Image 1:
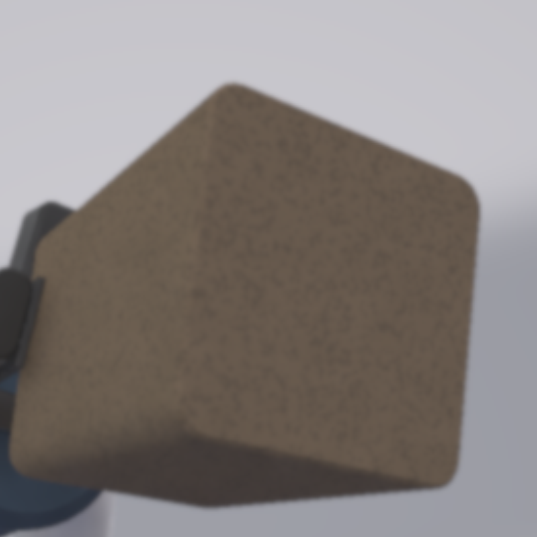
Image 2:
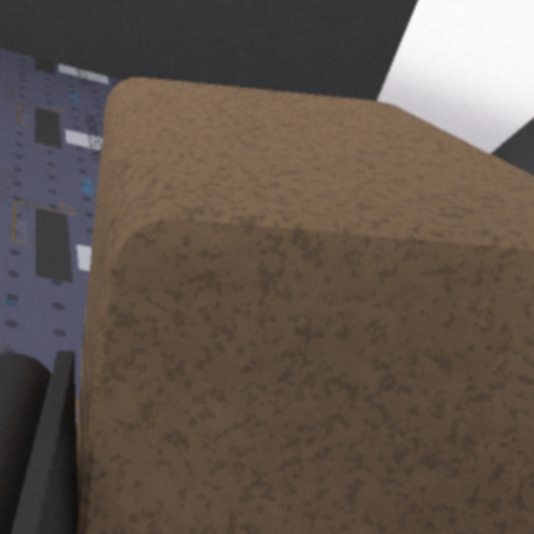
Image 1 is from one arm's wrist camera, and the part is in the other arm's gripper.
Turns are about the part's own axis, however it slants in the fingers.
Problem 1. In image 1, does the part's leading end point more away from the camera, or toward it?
Toward
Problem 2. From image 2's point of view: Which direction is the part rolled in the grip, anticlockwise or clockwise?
Clockwise
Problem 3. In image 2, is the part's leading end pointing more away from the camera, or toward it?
Away
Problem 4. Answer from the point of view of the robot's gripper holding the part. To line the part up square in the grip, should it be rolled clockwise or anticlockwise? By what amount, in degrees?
Anticlockwise, 6°
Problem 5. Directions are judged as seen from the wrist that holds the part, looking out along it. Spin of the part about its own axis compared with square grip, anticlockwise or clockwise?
Clockwise
